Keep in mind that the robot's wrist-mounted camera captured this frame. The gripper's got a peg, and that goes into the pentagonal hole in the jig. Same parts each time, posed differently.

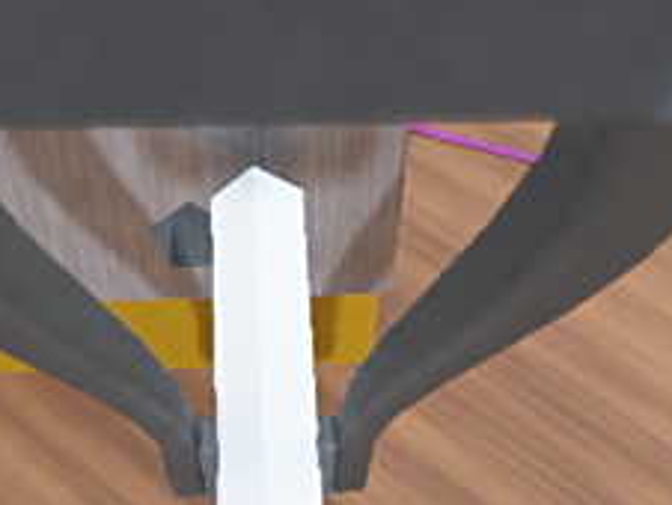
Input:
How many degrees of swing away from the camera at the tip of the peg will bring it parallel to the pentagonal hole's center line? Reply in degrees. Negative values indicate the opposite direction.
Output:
3

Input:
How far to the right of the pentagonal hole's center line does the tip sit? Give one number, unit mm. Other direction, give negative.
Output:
10.5

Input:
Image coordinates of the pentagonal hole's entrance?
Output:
(192, 238)

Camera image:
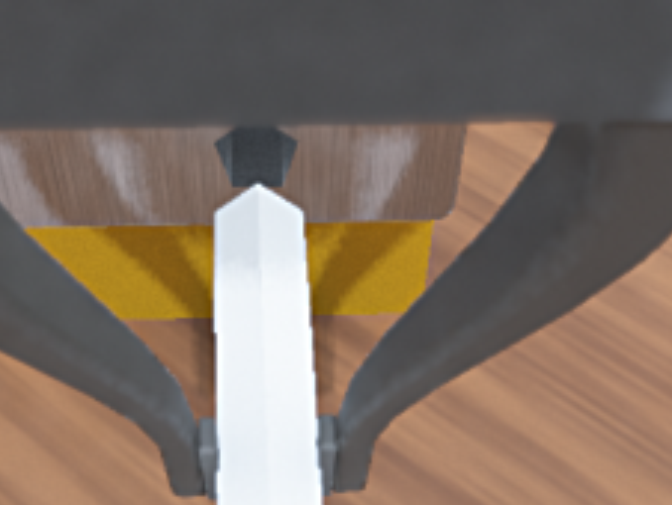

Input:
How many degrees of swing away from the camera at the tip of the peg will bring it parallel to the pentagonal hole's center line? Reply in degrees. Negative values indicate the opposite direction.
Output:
0

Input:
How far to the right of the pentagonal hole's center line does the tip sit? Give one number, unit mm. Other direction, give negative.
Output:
0.0

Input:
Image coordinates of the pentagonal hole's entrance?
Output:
(256, 155)

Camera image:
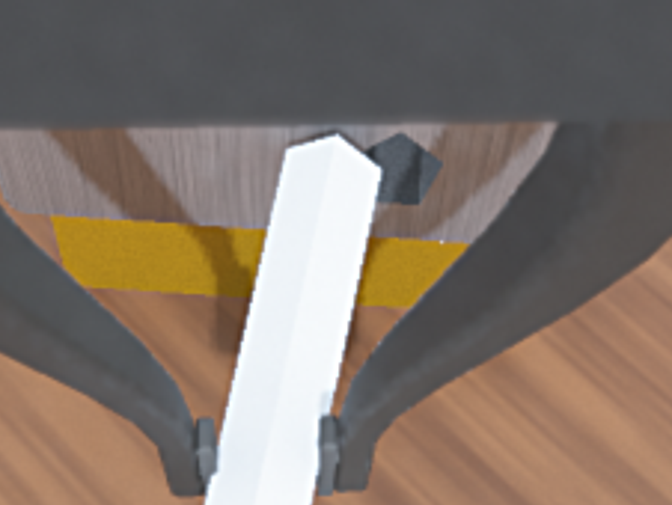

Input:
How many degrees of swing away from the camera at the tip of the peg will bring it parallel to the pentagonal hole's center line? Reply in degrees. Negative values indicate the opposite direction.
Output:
10

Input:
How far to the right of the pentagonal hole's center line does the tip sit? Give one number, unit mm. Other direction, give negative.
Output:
-9.2

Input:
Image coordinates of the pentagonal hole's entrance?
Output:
(396, 172)

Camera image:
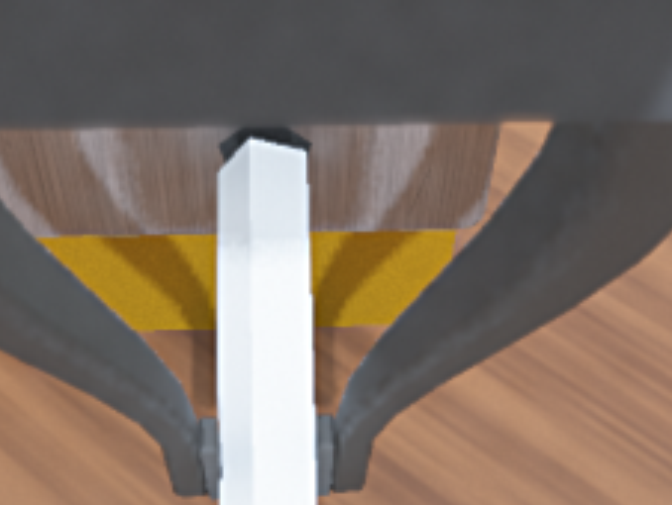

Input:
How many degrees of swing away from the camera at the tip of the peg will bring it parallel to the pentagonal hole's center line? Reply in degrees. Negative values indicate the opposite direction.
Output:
14

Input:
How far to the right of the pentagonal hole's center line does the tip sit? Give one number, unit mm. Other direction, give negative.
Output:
0.1

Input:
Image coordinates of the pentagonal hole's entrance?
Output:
(265, 158)

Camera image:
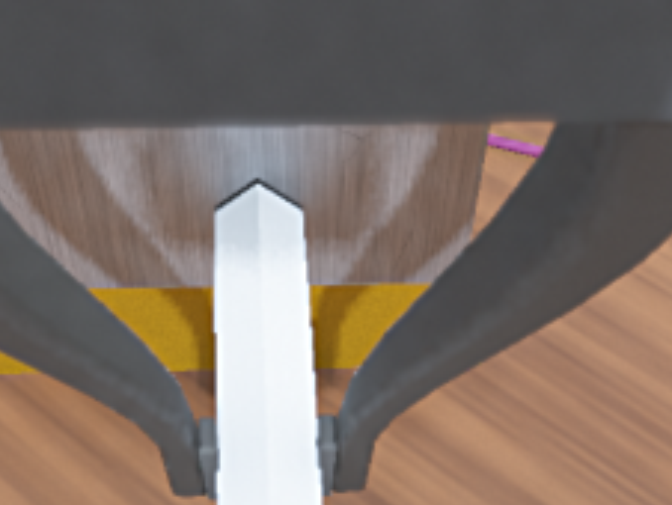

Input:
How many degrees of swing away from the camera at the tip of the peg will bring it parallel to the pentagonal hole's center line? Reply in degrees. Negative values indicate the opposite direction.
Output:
0

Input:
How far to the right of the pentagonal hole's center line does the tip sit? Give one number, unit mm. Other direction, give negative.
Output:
0.1

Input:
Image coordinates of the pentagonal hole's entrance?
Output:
(258, 219)

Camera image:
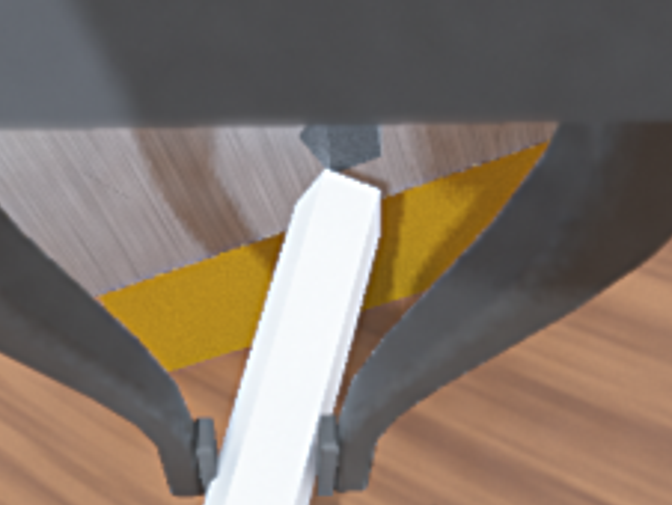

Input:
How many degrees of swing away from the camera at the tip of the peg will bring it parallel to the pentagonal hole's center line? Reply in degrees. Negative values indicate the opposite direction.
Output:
4

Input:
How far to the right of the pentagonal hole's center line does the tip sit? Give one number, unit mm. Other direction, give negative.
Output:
-1.5

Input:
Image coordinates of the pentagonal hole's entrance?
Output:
(344, 134)

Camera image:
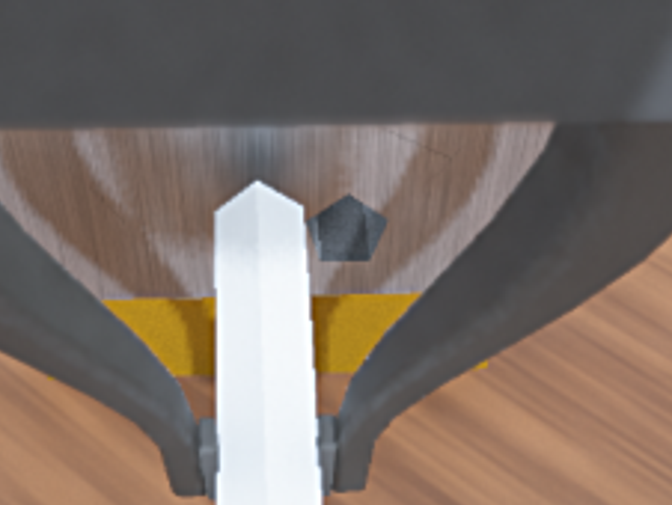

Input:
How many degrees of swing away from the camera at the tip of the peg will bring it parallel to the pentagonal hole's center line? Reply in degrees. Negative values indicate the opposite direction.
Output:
1

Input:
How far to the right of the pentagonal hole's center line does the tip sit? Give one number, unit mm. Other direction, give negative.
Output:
-13.6

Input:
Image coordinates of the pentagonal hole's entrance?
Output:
(346, 232)

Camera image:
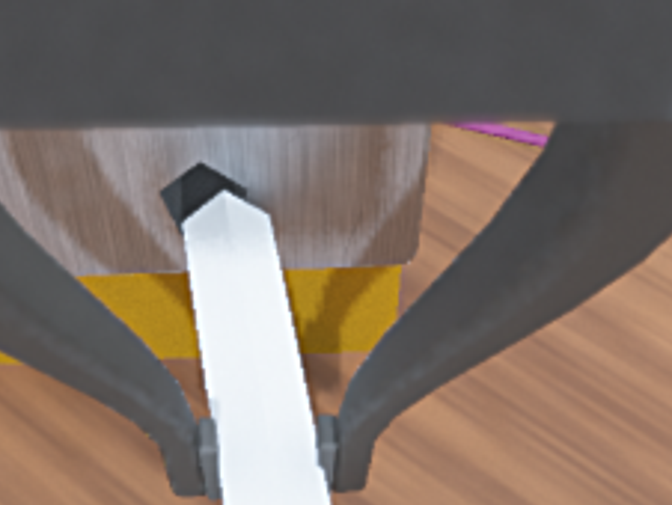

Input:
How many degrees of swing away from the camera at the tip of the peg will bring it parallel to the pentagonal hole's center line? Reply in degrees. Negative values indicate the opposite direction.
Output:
-2

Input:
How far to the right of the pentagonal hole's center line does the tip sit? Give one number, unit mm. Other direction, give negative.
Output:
3.3

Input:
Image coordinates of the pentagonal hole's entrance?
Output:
(204, 203)
